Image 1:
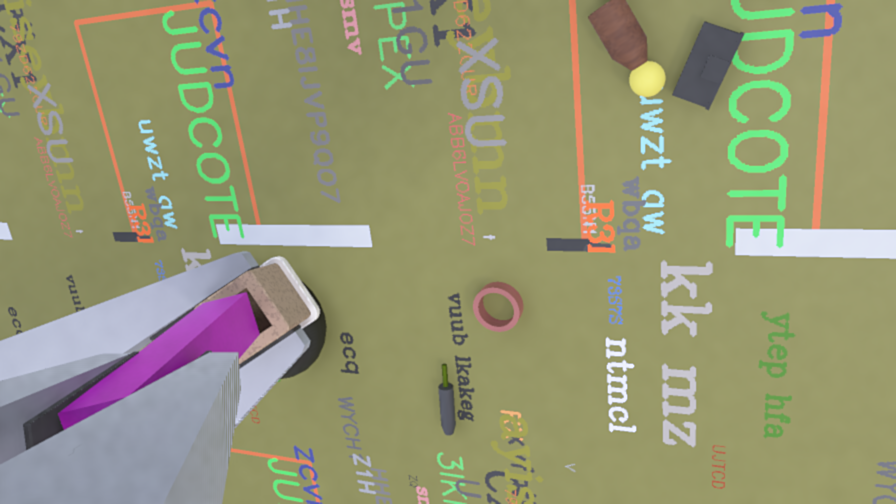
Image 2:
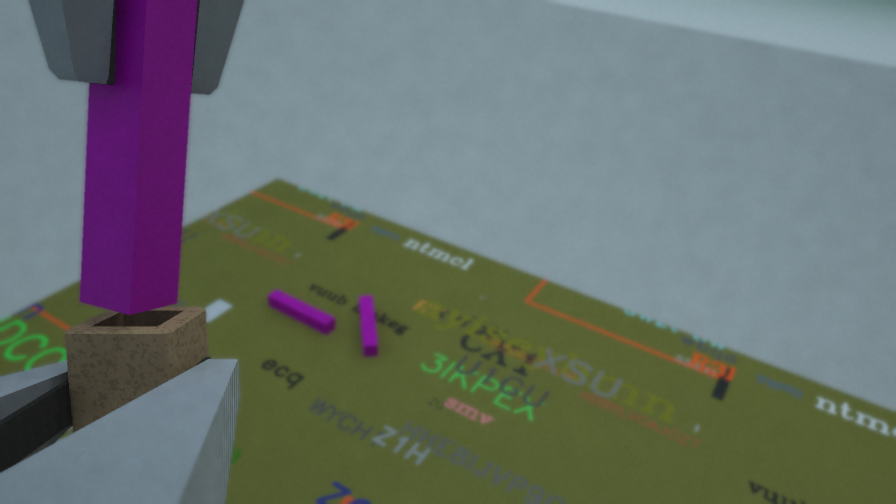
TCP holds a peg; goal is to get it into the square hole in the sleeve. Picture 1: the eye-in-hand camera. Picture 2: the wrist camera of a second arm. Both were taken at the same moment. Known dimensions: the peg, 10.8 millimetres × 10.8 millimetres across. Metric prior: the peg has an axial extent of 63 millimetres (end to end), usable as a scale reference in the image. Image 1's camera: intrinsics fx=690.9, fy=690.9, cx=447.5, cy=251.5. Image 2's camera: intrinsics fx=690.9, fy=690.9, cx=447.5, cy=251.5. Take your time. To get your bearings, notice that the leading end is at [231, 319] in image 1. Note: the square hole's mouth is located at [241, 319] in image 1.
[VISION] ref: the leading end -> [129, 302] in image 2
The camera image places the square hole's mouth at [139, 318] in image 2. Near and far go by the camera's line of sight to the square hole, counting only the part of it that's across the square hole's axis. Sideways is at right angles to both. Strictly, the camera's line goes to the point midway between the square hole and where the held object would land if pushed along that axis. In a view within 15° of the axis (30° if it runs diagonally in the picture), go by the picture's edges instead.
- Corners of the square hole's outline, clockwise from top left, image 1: [209, 312], [246, 287], [272, 325], [235, 350]
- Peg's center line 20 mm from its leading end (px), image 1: [203, 345]
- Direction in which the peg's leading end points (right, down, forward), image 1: [-0.01, -0.19, 0.98]
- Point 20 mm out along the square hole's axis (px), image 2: [131, 202]
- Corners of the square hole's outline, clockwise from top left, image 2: [90, 326], [123, 310], [184, 310], [157, 326]
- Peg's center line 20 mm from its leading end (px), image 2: [136, 187]
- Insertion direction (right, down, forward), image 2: [0.00, 0.99, 0.15]
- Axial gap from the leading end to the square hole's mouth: 2.9 mm
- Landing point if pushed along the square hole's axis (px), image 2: [130, 319]
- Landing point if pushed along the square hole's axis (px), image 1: [235, 316]
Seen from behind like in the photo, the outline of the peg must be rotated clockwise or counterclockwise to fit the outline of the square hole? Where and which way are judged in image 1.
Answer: counterclockwise
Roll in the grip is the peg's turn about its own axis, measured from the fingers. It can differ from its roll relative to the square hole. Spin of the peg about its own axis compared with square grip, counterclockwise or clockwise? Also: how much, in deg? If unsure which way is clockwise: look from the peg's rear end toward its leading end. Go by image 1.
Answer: 12.9° counterclockwise
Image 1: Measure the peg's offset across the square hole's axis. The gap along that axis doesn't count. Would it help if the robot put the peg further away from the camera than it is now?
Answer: No
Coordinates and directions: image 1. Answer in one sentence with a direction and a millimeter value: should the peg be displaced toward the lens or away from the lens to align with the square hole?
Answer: It should be displaced 0.9 mm toward the lens.
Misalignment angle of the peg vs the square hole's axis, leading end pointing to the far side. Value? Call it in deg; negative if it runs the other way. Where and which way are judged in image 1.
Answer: 0.7
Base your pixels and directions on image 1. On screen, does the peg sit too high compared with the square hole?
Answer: Yes
